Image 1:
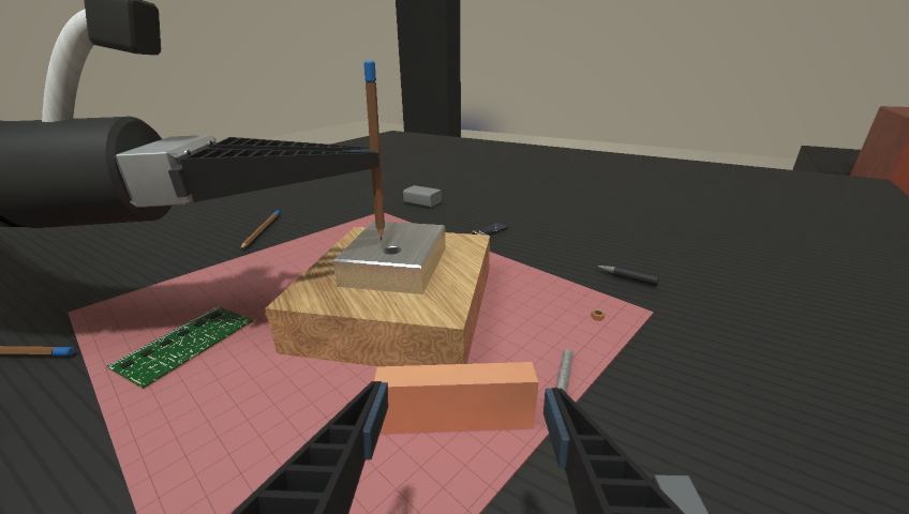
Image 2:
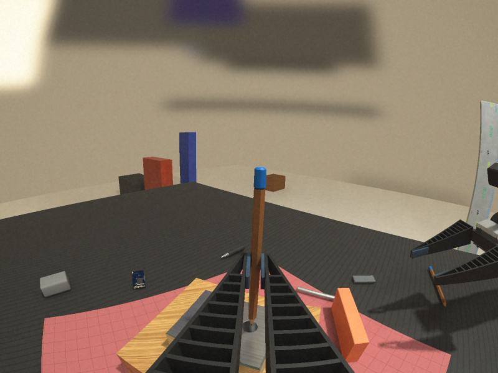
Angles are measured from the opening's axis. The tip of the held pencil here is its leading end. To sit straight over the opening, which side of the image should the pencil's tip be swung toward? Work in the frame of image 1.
Right

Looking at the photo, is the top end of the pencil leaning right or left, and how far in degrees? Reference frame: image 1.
Right, 2°

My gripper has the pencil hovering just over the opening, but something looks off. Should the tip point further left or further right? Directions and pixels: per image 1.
Further right.

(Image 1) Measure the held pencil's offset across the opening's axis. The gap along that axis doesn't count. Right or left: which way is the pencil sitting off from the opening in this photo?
left

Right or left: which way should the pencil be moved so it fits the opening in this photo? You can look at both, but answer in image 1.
right
